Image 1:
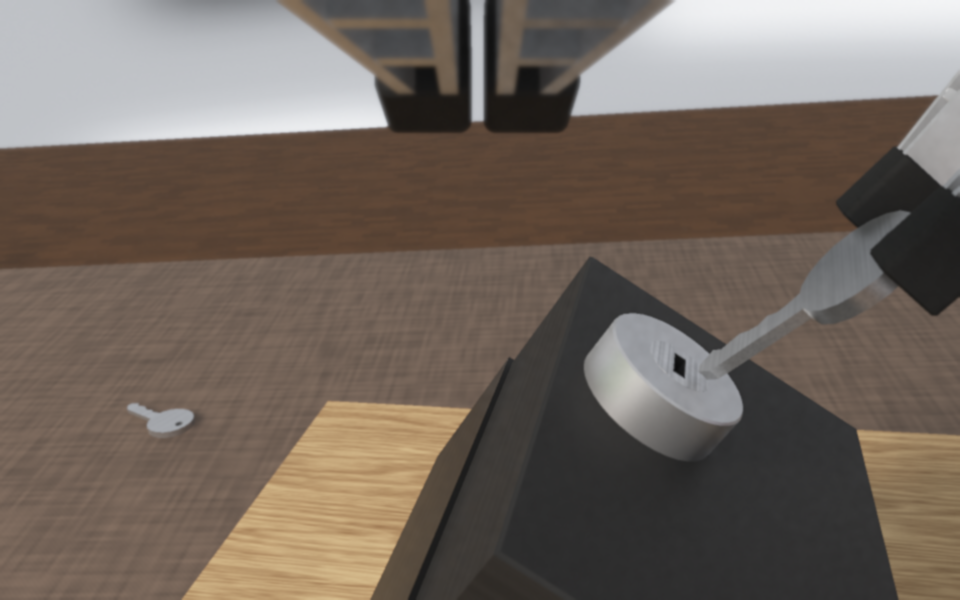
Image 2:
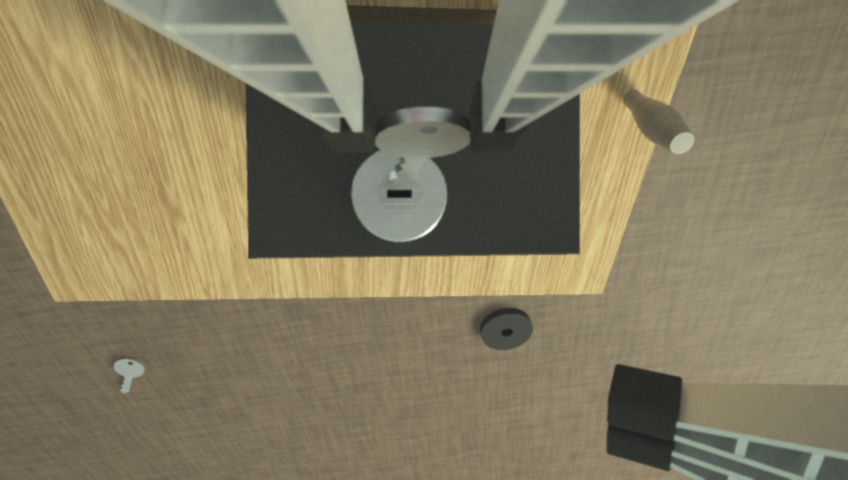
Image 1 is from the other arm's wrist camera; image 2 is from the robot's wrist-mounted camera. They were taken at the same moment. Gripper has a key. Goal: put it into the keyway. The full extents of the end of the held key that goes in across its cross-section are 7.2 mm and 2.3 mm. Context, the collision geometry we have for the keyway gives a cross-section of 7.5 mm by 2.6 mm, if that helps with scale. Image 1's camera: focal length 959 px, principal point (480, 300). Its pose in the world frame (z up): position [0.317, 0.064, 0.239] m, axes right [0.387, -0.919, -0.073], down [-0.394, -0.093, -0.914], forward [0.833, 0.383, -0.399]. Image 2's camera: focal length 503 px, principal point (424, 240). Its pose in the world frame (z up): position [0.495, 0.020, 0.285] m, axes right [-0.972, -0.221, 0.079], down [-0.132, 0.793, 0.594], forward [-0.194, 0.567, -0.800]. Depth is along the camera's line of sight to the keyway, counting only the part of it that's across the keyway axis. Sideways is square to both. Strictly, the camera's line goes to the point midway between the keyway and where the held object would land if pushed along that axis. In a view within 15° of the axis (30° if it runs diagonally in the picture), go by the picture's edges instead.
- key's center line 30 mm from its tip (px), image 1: (840, 281)
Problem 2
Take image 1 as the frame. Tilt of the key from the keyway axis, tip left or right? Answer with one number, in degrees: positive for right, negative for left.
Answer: -14
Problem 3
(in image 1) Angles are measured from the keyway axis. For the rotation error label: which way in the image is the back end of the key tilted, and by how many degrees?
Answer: Right, 14°
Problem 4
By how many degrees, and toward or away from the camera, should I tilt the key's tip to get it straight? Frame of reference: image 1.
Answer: 3 degrees, toward the camera.
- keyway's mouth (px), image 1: (679, 365)
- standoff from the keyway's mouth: 1 mm
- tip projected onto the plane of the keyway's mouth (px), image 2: (399, 179)
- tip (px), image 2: (399, 179)
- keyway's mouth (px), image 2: (399, 193)
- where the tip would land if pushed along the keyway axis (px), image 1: (698, 377)
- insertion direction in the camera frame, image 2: [-0.09, -0.03, 1.00]
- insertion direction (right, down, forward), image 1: [-0.50, 0.74, 0.46]
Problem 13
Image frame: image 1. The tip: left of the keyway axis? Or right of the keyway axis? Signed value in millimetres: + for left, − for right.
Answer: -4
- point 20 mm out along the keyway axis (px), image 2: (402, 188)
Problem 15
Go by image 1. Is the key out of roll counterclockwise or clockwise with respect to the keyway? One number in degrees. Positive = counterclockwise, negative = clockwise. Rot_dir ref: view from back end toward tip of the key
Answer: 0
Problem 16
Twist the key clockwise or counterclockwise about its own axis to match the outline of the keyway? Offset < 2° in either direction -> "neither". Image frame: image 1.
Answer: neither
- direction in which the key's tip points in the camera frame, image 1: [-0.64, 0.55, 0.54]
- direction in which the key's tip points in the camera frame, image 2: [-0.20, 0.19, 0.96]
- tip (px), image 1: (703, 372)
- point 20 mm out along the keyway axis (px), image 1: (747, 285)
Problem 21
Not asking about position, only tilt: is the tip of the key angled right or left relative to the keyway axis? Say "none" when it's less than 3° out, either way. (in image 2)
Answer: left
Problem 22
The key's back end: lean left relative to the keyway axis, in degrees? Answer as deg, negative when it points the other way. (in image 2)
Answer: -7
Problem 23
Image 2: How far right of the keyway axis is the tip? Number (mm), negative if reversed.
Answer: 0
